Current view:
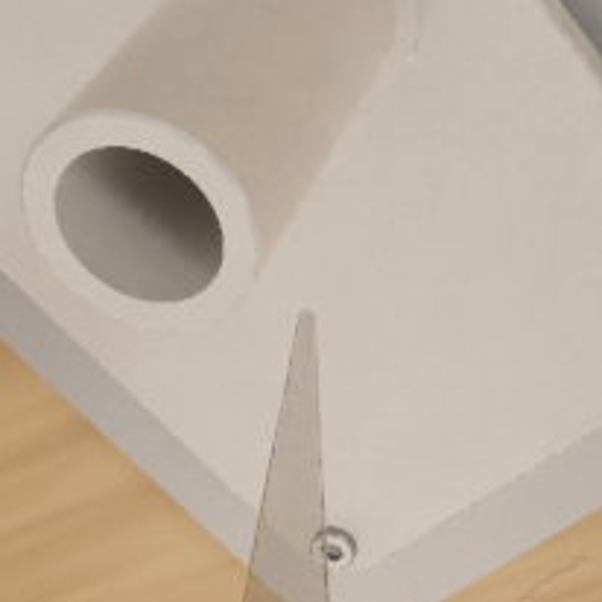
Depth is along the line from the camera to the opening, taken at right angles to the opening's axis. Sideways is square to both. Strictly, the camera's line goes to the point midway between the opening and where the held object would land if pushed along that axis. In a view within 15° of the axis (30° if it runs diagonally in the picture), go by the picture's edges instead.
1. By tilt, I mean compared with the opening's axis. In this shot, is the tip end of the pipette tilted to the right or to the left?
It's tilted to the left.

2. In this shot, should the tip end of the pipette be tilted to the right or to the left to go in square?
It should be tilted to the right.

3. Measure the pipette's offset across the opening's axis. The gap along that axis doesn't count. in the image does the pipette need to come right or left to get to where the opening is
left
